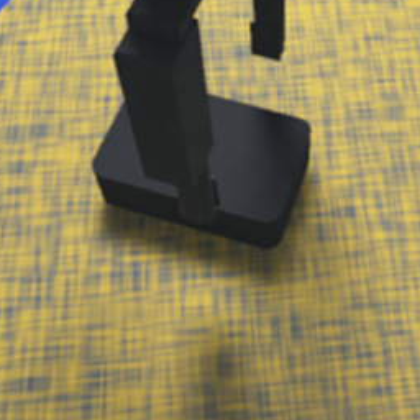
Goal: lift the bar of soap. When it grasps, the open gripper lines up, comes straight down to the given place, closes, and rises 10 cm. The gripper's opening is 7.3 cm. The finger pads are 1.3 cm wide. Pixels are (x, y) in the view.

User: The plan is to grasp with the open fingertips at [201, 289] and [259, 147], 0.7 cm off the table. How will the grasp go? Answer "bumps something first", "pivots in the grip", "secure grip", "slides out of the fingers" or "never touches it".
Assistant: bumps something first
